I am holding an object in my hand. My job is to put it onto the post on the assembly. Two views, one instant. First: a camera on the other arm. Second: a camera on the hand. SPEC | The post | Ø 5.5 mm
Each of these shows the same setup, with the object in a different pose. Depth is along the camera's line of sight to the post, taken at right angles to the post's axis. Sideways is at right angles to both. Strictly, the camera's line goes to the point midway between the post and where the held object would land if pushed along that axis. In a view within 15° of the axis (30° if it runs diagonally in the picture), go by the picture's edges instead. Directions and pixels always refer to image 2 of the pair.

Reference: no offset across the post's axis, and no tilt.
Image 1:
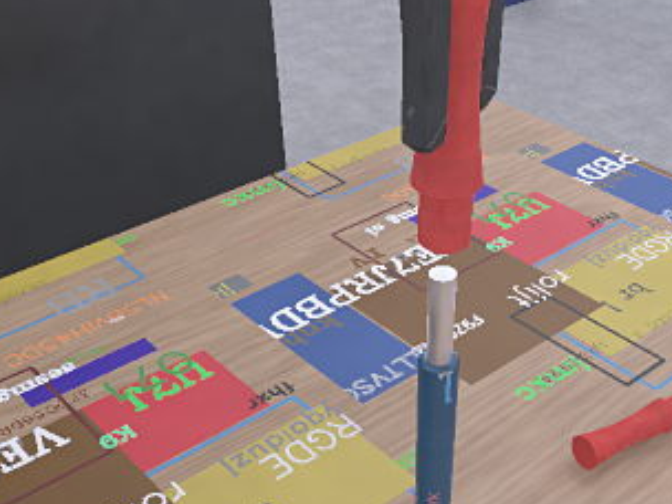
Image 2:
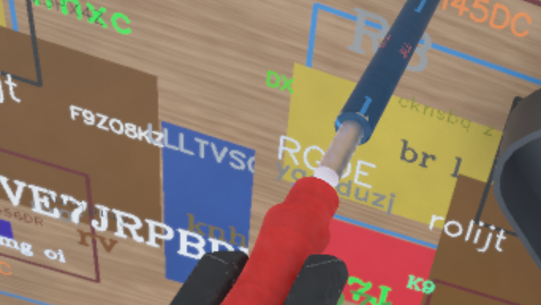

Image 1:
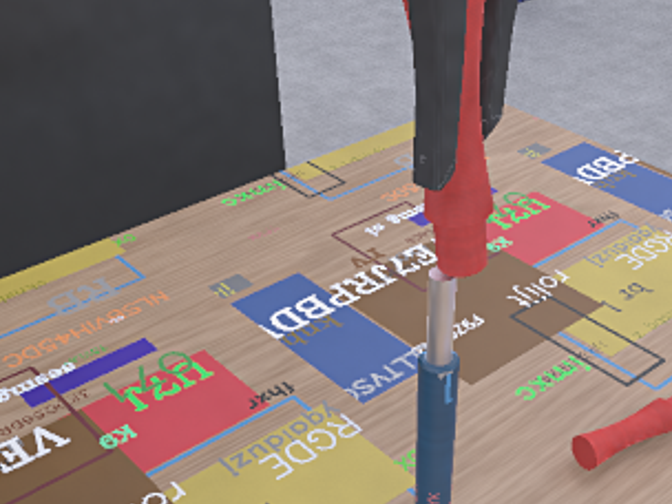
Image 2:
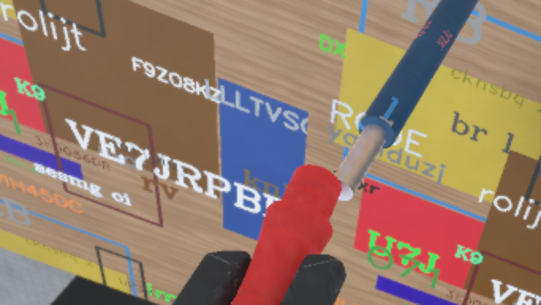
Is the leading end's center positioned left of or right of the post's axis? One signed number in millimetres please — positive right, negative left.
-5
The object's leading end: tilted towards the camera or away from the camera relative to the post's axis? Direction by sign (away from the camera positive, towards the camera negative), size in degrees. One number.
-1
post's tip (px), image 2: (340, 190)

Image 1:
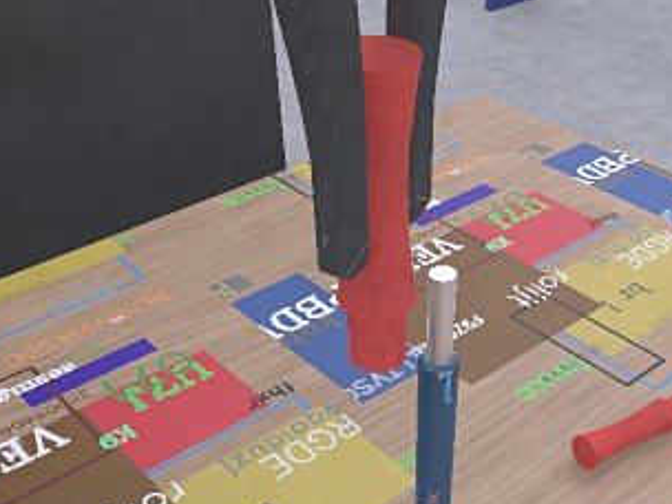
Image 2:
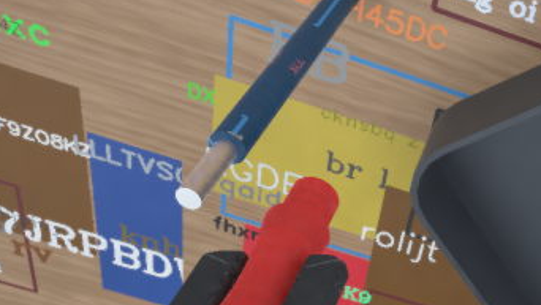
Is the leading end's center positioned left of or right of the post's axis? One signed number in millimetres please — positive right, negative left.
21
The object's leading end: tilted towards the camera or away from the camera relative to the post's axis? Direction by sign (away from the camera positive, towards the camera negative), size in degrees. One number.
0
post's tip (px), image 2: (188, 198)

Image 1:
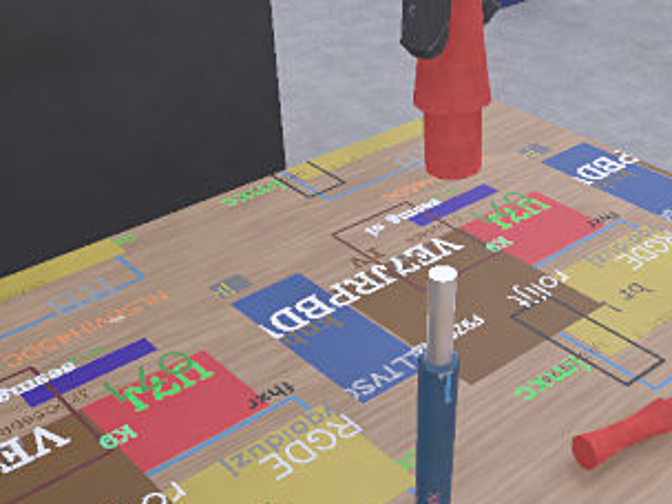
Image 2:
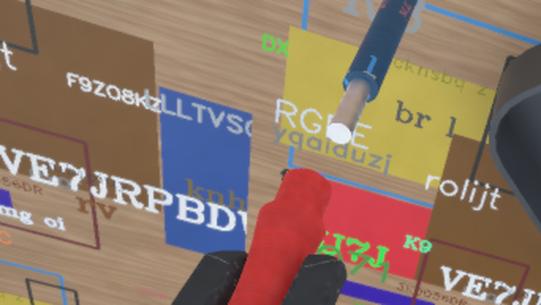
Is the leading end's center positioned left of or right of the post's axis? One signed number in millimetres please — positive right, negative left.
-1
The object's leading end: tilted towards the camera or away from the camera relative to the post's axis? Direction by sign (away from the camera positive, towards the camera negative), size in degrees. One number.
-3
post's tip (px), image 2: (339, 133)

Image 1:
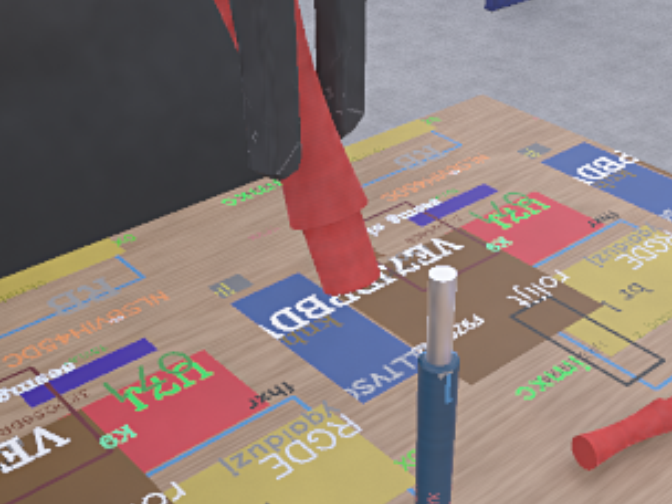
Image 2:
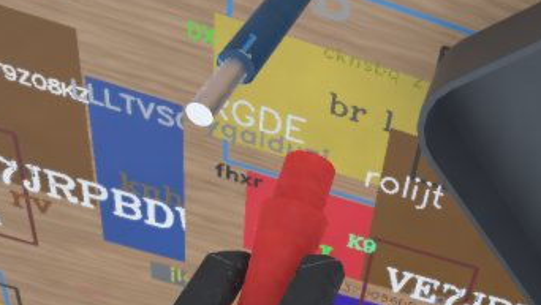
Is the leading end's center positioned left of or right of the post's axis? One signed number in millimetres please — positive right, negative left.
23
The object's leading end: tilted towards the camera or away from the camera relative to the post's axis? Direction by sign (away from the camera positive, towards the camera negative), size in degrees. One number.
-20
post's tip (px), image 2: (199, 114)

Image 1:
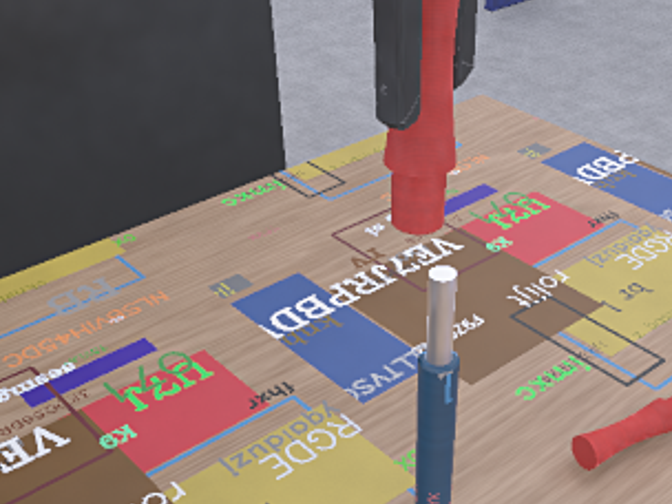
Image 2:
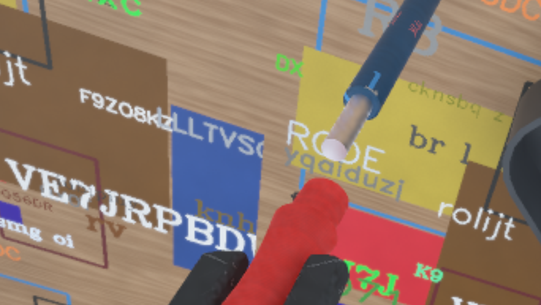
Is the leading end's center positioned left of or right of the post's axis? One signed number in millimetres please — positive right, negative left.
3
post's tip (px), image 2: (334, 150)
